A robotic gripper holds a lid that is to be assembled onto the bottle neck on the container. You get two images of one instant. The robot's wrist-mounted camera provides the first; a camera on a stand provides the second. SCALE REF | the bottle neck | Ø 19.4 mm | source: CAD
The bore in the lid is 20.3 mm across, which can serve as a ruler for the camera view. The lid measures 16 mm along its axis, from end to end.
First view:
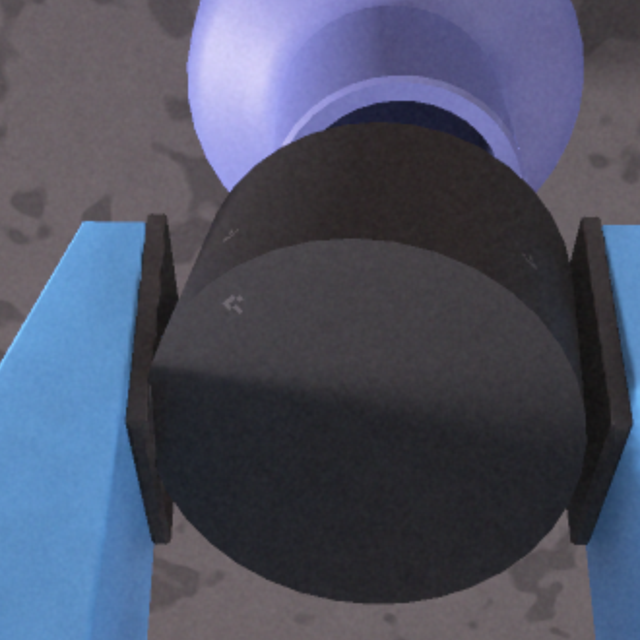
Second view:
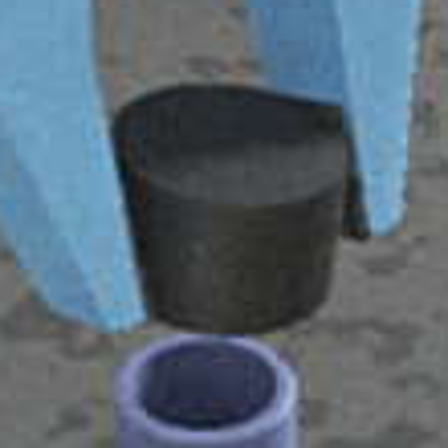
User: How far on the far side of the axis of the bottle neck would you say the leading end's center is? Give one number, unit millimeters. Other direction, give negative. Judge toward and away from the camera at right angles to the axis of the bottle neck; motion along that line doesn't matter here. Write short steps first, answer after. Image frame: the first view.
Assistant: The first view: leading end at (384, 296), bottle neck at (398, 200)
The second view: leading end at (216, 272), bottle neck at (205, 384)
Let g be the gap along the axis, d the offset away from the first view's camera, and s the offset to the right in the first view
s ≈ -1.6 mm
In the first view it looks 6.0 mm out along the axis: 0.43 g + 0.9 d + 0.02 s = 6.0
In the second view it looks 11.8 mm out along the axis: 0.78 g + 0.49 d - 0.39 s = 11.8
Solving: g = 14.5 mm, d = -0.2 mm
Answer: -0.2
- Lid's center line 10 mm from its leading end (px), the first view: (371, 378)
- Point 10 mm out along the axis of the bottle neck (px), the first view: (405, 264)
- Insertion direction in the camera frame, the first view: [-0.02, -0.53, 0.85]
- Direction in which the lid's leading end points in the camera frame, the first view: [0.10, -0.52, 0.85]
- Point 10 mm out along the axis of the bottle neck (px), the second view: (203, 311)
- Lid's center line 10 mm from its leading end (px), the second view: (225, 192)
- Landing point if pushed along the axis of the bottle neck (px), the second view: (218, 380)
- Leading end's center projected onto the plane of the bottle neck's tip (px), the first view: (377, 200)
